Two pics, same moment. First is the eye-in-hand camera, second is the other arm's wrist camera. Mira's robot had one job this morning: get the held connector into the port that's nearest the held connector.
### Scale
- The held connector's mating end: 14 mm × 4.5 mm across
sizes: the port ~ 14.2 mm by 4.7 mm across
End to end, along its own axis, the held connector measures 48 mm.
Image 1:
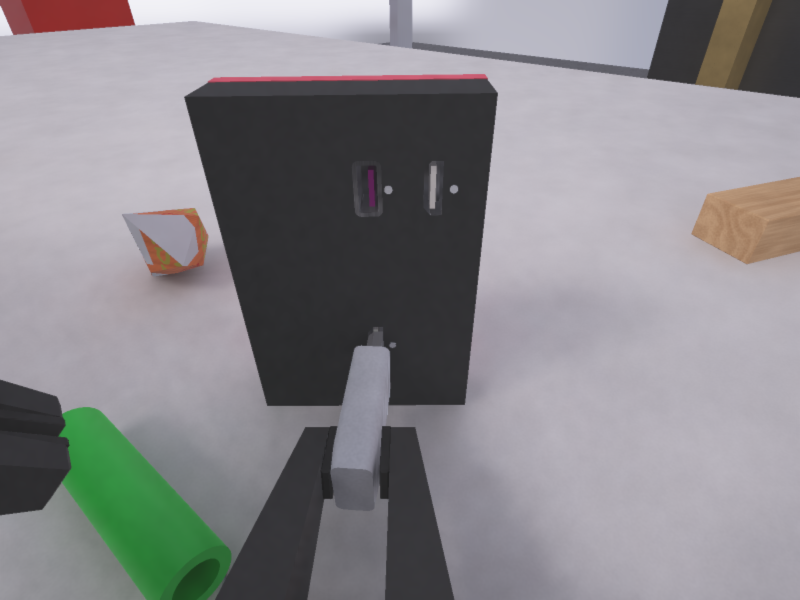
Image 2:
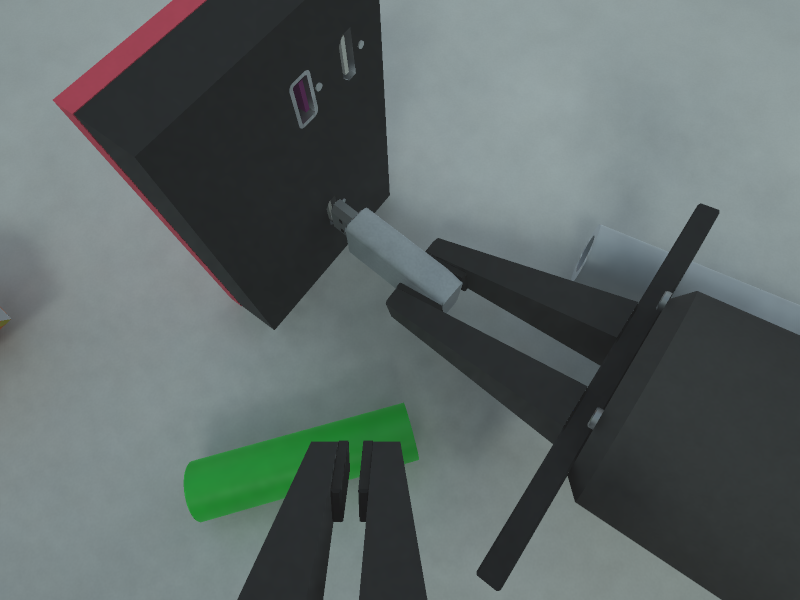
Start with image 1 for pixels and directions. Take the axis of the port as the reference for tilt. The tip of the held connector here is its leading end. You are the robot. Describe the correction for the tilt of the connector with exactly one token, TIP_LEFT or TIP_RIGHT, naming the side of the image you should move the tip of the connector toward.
TIP_LEFT
